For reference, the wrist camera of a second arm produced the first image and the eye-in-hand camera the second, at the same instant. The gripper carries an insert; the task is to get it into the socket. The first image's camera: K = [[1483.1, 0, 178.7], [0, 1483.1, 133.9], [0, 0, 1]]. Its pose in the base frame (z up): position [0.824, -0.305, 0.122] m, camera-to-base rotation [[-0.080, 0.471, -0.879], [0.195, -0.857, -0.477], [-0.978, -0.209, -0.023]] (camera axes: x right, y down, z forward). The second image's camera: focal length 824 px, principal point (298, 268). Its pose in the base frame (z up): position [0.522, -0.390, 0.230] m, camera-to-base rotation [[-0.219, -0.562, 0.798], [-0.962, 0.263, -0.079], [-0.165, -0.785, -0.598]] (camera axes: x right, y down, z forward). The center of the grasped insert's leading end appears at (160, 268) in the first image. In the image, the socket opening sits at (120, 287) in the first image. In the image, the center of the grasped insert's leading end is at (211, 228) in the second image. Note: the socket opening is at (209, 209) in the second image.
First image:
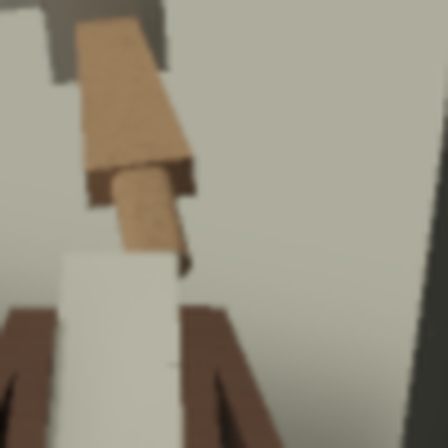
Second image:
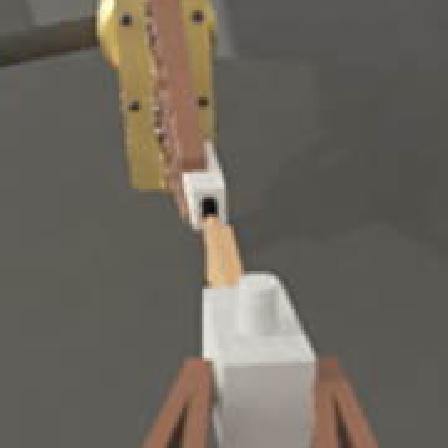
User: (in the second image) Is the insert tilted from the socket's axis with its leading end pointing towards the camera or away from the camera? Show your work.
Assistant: If it were straight, the insert would be seen about 27° from end-on
It's seen about 20° from end-on
Its back end leans 27 - 20 = 7° towards the camera, so its leading end points away from the camera
=> away

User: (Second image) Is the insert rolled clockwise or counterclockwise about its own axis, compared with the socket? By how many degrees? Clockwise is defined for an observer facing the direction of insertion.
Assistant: clockwise, 4°

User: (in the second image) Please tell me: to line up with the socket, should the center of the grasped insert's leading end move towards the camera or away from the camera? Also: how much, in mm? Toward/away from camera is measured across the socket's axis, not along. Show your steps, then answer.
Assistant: The second image: leading end at (211, 228), socket at (209, 209)
The first image: leading end at (160, 268), socket at (120, 287)
Let g be the gap along the axis, d the offset away from the second image's camera, and s the offset to the right in the second image
s ≈ -0.7 mm
In the second image it looks 4.9 mm out along the axis: 0.43 g + 0.9 d = 4.9
In the first image it looks 2.0 mm out along the axis: 0.58 g - 0.11 d - 0.81 s = 2.0
Solving: g = 3.2 mm, d = 3.9 mm
=> towards, 3.9 mm
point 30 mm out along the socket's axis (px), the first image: (125, 139)
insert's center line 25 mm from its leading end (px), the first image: (132, 146)
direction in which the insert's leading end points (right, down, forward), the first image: [0.14, 0.49, -0.86]
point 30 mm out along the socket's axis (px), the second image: (224, 265)
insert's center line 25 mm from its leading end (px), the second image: (223, 265)
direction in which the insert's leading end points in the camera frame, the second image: [-0.20, -0.37, 0.91]
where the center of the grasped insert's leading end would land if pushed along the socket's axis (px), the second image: (210, 223)
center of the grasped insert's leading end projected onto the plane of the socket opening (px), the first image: (160, 287)
